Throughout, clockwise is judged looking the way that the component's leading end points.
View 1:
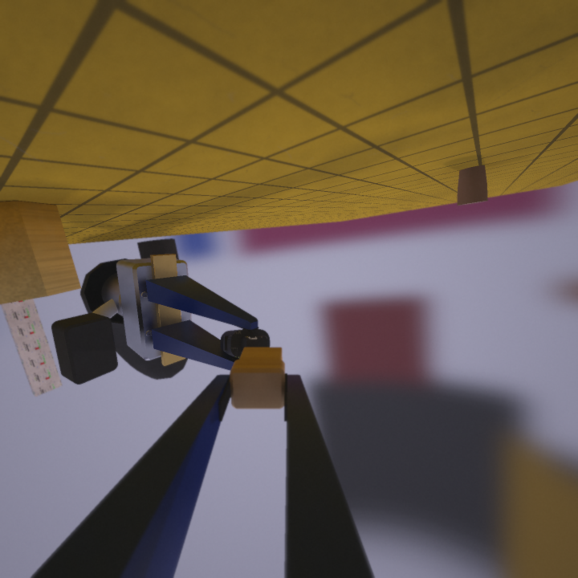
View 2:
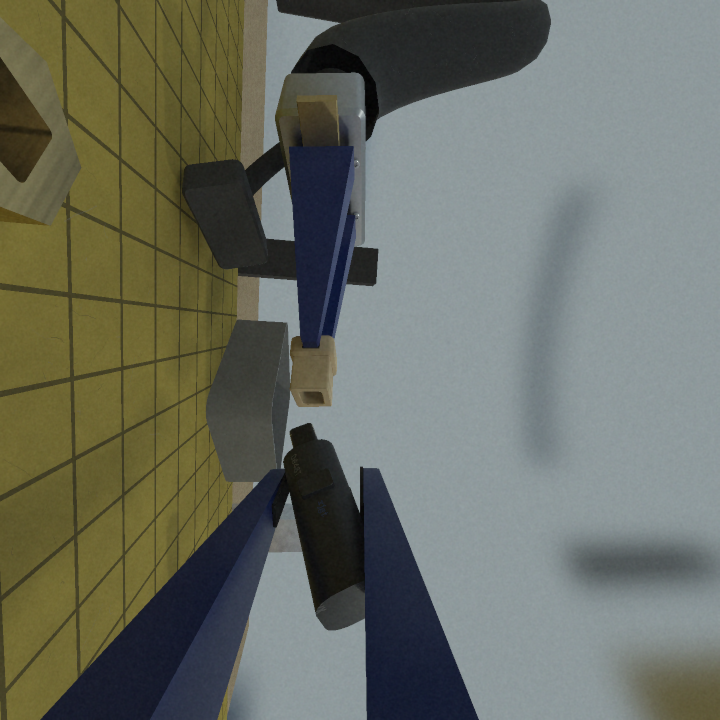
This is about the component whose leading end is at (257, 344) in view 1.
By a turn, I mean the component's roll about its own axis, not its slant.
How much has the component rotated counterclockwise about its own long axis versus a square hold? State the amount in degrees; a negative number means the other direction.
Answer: 8
